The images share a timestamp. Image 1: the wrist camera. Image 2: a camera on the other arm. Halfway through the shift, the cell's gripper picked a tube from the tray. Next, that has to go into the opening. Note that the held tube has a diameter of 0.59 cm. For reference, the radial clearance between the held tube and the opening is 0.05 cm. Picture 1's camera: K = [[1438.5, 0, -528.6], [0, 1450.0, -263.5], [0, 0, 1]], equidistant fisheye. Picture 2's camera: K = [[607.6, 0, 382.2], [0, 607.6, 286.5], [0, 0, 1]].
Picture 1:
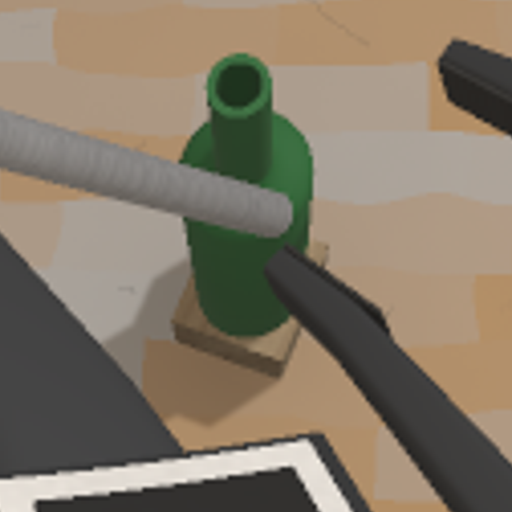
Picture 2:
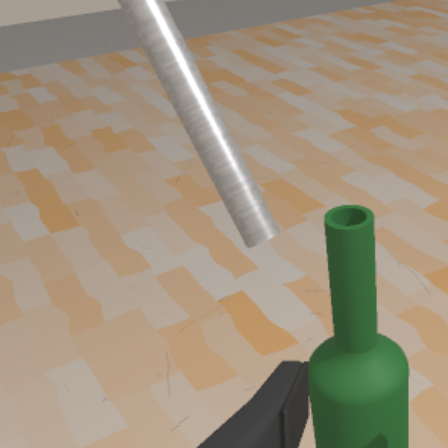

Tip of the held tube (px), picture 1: [273, 215]
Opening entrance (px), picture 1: [238, 85]
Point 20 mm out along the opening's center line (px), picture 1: [233, 27]
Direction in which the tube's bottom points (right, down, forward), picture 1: [0.85, 0.35, 0.39]
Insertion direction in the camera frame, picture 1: [0.48, 0.57, 0.67]
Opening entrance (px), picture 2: [349, 216]
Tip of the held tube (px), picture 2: [263, 239]
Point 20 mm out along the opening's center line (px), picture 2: [343, 114]
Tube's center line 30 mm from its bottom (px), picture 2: [171, 60]
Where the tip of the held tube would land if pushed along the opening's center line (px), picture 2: [268, 269]
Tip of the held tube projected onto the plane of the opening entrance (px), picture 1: [273, 227]
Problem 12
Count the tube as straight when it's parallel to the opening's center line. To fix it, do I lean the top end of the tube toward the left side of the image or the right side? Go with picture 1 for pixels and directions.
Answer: Right side
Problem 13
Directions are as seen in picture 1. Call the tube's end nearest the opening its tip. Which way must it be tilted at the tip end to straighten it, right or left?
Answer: left
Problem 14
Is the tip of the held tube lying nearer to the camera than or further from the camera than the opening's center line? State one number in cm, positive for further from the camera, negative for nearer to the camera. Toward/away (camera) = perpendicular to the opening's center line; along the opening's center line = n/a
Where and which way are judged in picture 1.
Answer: -2.11
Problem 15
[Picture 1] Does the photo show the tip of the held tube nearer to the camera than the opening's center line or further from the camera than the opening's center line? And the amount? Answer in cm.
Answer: Nearer, 2.11 cm
